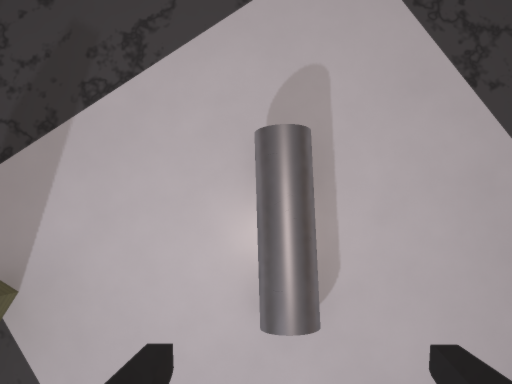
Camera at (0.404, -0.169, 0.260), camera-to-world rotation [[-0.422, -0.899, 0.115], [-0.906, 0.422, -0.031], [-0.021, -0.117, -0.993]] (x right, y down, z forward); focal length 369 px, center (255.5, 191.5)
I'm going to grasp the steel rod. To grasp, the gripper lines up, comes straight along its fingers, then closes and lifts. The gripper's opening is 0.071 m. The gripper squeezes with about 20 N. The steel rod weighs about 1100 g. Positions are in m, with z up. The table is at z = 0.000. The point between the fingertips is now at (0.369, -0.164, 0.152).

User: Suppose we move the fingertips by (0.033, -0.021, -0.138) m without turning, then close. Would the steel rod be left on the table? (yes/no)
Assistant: no

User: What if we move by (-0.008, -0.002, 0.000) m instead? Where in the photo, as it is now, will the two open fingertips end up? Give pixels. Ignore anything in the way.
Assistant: (191, 381) and (450, 382)

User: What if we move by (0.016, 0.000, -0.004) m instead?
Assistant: (155, 301) and (398, 301)

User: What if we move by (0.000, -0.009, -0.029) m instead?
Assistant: (217, 317) and (416, 318)

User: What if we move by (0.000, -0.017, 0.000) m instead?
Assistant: (229, 328) and (485, 329)
